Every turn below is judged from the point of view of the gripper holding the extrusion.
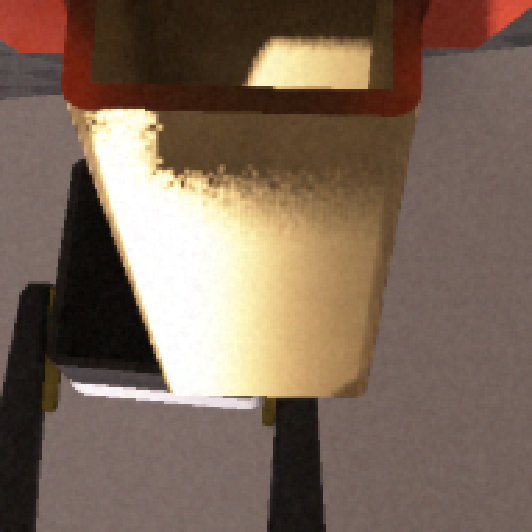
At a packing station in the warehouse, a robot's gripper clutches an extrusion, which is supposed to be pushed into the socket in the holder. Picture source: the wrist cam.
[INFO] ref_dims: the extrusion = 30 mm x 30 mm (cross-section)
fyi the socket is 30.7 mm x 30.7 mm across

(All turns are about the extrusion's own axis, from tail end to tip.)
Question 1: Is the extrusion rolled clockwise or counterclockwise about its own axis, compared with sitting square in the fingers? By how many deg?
3° clockwise
